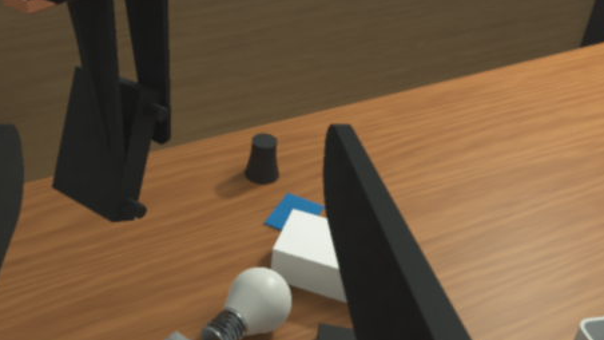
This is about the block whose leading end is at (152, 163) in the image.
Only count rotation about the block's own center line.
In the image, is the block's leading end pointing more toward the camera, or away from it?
Toward

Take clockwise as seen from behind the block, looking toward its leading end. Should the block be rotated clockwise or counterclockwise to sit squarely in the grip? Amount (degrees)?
Clockwise, 25 degrees

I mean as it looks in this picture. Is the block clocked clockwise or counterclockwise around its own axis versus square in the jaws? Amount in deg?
Clockwise, 25 degrees

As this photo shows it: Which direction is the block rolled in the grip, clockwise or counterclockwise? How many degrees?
Clockwise, 25 degrees

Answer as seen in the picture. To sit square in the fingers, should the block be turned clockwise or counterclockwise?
Counterclockwise
